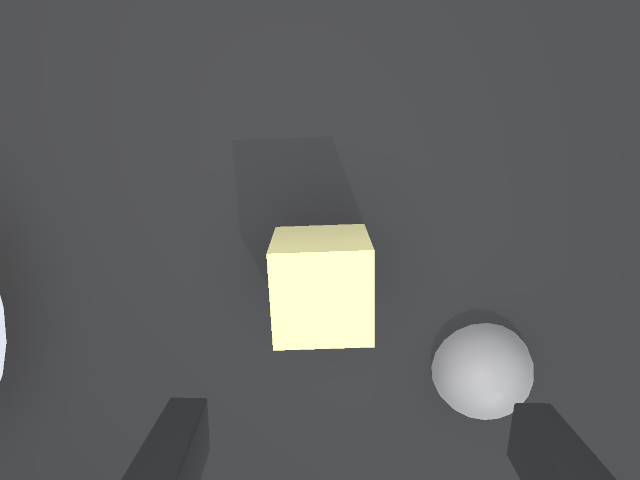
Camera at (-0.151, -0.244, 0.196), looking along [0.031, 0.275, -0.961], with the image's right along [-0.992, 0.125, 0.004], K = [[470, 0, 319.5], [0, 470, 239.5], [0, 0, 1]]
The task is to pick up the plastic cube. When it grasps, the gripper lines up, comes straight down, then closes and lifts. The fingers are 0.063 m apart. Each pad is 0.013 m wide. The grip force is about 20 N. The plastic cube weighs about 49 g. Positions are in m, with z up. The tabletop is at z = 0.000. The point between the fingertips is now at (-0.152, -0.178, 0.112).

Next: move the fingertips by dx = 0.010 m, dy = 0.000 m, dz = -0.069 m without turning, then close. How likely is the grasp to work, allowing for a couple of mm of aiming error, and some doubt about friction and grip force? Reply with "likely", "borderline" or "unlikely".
unlikely

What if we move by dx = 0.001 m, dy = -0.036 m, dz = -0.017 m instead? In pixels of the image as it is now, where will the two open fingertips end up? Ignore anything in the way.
(188, 238) and (471, 243)

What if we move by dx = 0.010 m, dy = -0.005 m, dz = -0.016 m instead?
(179, 367) and (442, 371)
